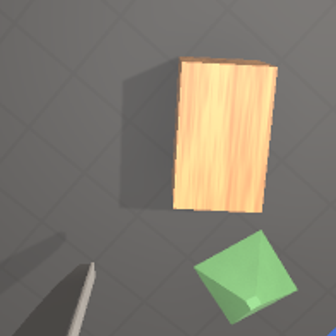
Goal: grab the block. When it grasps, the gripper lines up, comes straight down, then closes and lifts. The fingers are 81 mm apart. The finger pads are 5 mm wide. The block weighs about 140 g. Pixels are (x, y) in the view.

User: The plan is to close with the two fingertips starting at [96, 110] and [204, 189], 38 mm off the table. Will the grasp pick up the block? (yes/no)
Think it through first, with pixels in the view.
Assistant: Way in: a finger hits the block at [210, 198].
Answer: no
